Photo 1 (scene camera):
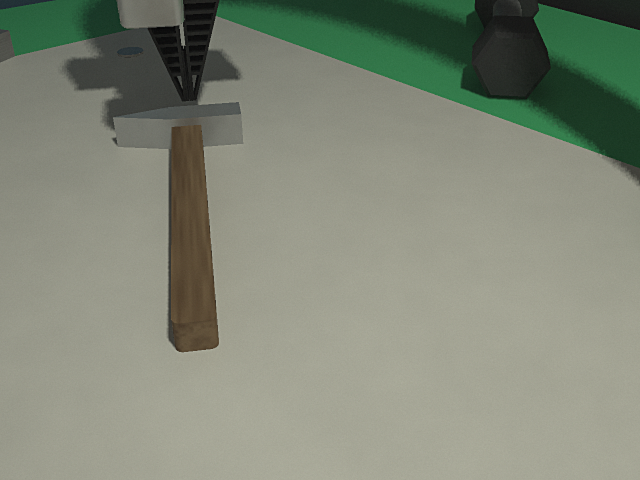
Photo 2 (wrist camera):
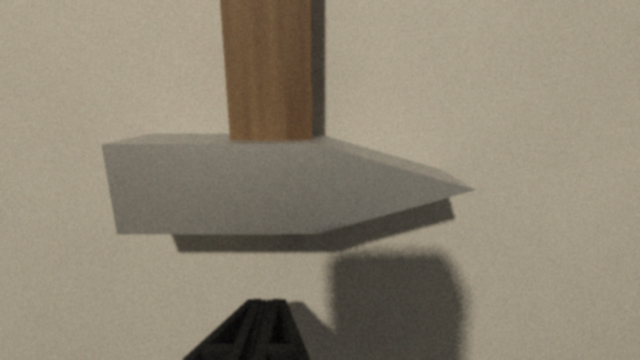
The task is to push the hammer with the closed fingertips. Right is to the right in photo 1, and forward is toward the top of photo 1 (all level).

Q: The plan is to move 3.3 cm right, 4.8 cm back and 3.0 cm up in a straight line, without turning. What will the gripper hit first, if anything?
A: Nothing
